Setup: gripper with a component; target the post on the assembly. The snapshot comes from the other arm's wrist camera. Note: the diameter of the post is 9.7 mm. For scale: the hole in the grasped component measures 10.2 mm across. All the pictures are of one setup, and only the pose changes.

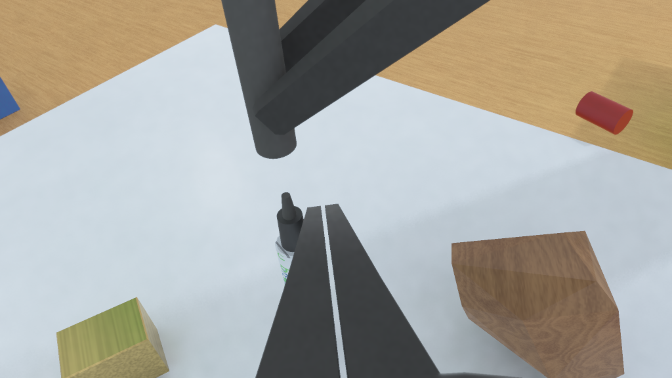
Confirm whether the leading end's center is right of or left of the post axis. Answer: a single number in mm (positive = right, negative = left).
0.0
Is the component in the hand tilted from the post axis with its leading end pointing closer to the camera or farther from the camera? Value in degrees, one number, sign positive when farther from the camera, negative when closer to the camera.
0
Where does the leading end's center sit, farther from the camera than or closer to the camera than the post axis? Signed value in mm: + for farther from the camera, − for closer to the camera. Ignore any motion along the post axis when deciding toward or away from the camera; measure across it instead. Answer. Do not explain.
0.0
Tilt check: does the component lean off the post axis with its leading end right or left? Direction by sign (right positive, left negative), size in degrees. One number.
0
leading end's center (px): [276, 146]
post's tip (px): [285, 195]
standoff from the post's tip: 20.1 mm

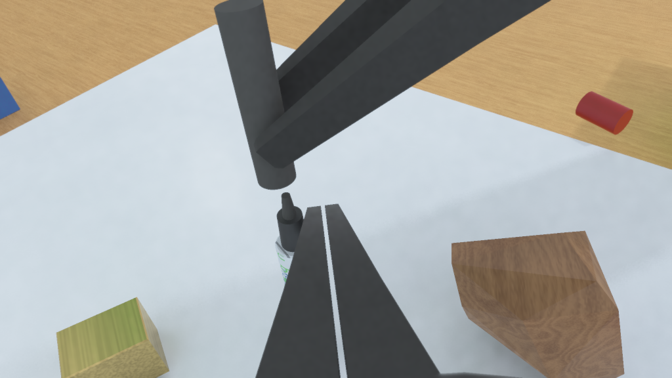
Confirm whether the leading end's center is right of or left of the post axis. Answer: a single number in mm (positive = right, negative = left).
-1.6
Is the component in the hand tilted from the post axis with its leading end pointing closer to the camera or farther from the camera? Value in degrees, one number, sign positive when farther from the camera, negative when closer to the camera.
-7
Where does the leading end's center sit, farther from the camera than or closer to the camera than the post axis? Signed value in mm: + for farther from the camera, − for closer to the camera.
-0.1
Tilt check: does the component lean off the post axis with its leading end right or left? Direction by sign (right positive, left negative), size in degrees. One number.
1
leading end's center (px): [277, 178]
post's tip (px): [285, 195]
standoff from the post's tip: 7.8 mm

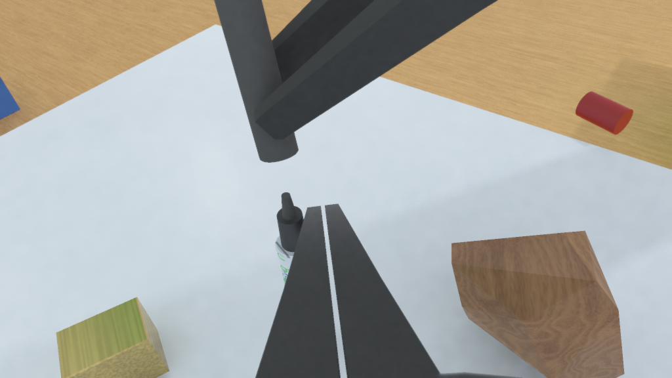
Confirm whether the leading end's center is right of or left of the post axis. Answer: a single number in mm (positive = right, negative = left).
0.4
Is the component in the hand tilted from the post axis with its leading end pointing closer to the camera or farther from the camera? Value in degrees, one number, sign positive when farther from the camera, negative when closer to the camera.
-19
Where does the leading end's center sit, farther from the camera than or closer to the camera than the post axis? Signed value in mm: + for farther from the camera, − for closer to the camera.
1.8
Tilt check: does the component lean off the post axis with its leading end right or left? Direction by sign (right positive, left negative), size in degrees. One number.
4
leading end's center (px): [279, 154]
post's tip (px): [285, 195]
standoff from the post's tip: 15.5 mm

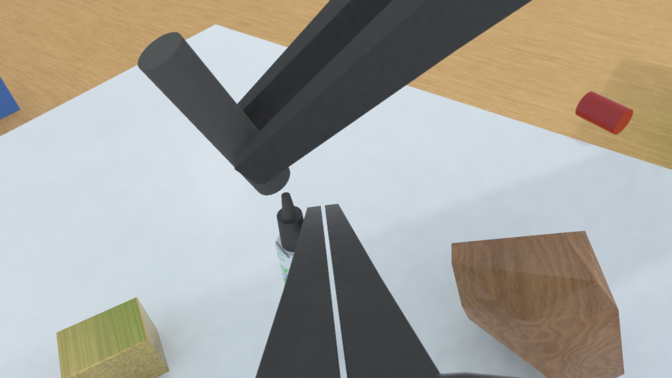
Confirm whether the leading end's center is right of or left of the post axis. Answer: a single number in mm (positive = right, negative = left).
-2.8
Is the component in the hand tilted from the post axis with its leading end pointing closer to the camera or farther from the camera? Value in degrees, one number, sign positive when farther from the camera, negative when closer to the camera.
6
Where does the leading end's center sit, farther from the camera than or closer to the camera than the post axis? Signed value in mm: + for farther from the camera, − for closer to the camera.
-0.3
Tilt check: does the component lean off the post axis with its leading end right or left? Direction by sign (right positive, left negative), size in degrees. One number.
21
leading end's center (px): [273, 179]
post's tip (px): [285, 195]
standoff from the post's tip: 8.0 mm

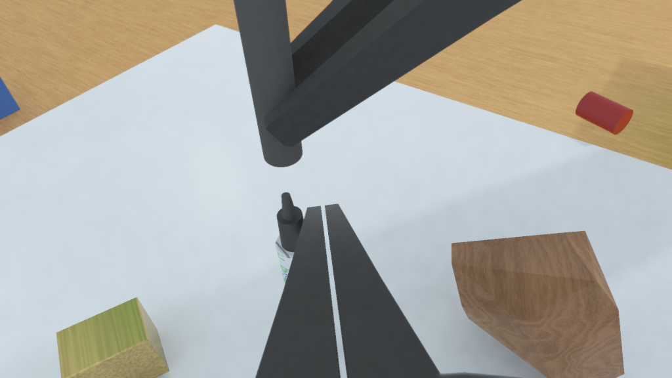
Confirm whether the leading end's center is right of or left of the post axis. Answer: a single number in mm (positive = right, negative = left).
1.6
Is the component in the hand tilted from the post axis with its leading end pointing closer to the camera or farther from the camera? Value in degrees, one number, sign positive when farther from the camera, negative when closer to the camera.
3
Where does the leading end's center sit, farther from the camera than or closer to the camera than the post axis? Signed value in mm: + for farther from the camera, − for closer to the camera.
4.0
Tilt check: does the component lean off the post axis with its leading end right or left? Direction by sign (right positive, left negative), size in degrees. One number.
-1
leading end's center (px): [283, 154]
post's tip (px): [285, 195]
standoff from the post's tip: 13.4 mm

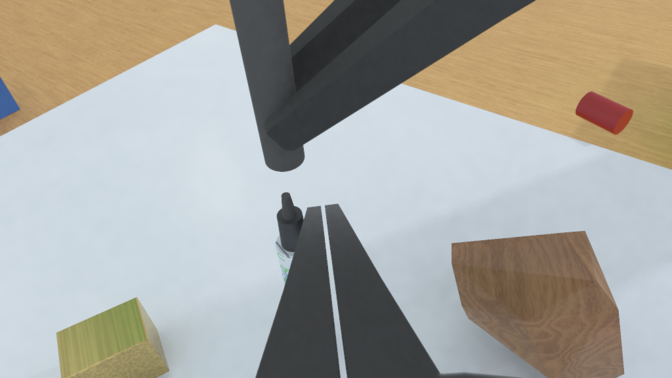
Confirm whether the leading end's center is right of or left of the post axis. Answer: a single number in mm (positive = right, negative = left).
1.8
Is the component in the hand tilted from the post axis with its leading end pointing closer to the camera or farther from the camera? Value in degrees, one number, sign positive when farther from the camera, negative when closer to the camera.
2
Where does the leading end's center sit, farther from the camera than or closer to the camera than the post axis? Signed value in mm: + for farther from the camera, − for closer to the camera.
0.2
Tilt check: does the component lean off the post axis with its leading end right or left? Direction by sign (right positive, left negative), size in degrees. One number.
0
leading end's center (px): [284, 158]
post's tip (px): [285, 195]
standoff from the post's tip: 14.8 mm

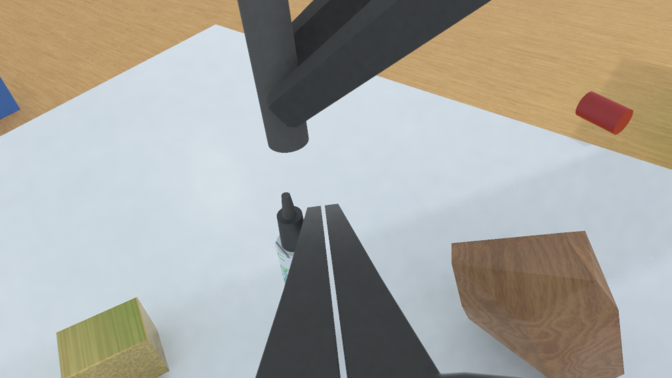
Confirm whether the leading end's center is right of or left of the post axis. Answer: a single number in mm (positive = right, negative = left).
3.7
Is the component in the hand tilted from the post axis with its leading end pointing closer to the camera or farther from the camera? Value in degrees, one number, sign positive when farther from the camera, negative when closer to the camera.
-6
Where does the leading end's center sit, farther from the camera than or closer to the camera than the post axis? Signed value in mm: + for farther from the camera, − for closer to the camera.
0.4
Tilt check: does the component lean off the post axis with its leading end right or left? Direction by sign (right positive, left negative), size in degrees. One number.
1
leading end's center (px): [288, 142]
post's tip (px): [285, 195]
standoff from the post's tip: 20.6 mm

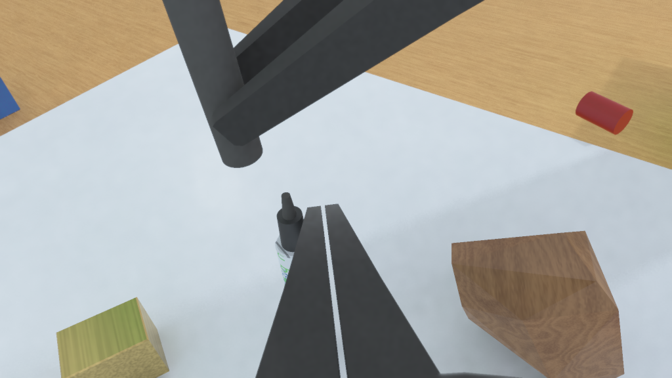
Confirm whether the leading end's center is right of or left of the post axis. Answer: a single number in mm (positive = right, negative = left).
-10.0
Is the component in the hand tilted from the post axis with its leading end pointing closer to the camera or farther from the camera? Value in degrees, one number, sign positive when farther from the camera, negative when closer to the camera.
-1
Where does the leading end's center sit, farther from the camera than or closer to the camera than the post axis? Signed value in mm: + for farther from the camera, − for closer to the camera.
-0.4
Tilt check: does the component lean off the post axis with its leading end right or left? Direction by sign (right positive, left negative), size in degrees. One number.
3
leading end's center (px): [242, 154]
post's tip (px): [285, 195]
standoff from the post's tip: 19.9 mm
